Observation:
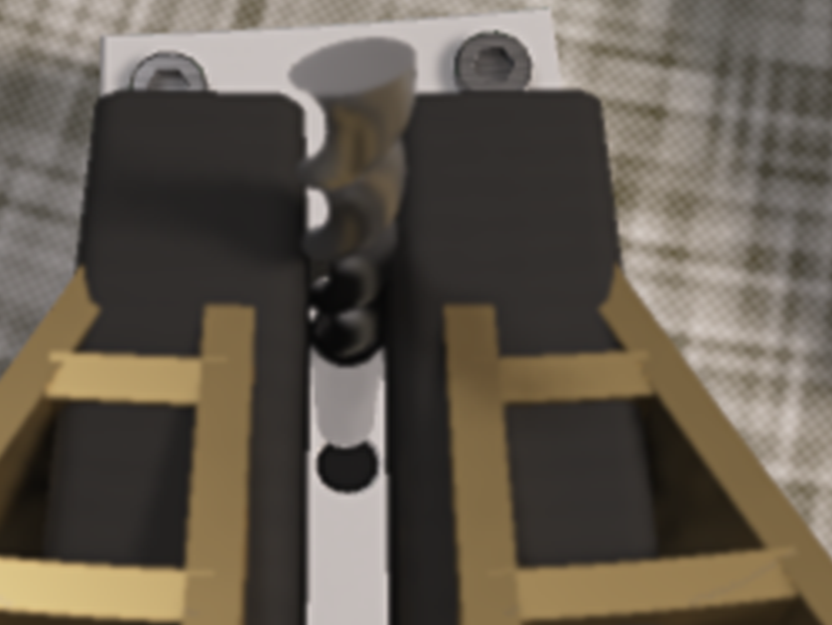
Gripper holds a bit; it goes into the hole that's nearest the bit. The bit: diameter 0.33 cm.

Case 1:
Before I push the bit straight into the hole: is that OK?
Yes. It's lined up and straight, so guide it straight in.
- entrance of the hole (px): (346, 463)
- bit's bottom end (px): (345, 421)
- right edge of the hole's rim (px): (378, 463)
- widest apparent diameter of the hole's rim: 63 px
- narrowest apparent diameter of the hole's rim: 58 px
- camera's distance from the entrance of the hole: 12.1 cm
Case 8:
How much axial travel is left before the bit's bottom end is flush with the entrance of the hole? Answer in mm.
Can't tell exactly when looking along the axis: roughly 16 to 30 mm. A side view would settle it.
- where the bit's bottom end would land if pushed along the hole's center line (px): (344, 467)
